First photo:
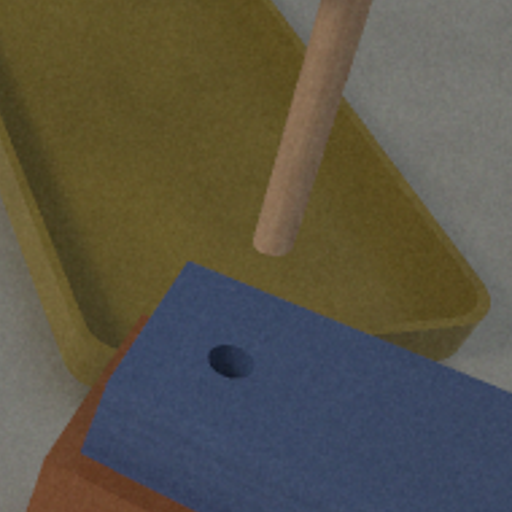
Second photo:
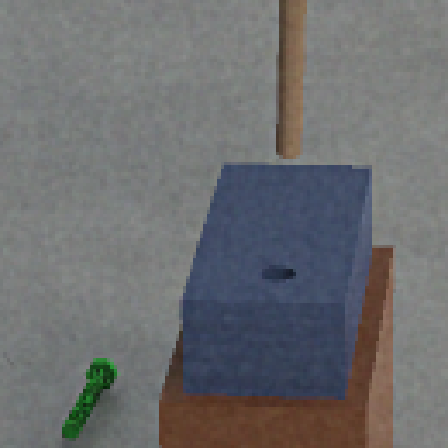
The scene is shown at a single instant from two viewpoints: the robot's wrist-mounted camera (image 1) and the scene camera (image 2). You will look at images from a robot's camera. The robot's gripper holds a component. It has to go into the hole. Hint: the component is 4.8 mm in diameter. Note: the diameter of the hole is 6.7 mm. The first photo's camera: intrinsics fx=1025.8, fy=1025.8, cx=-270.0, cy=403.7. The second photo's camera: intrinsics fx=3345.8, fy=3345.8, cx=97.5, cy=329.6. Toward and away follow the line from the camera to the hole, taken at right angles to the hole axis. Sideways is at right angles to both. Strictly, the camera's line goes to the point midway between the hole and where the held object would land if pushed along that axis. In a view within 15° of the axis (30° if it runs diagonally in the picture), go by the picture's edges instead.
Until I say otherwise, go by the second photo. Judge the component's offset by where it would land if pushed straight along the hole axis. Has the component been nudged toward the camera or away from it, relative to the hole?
Toward it
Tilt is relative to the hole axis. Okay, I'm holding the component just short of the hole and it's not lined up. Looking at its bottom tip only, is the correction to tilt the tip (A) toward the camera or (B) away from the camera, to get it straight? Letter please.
A
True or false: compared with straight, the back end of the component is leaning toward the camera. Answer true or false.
true
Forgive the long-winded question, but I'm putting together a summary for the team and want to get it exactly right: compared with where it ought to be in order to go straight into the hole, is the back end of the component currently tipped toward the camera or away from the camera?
Toward
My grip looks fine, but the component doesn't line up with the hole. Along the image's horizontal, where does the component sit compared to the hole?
To the right of it.
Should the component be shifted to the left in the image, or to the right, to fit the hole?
It should be shifted to the left.
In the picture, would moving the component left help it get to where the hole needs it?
Yes
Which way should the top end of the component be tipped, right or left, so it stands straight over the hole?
It should be tipped left.
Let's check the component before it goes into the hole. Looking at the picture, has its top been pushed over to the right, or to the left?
Right
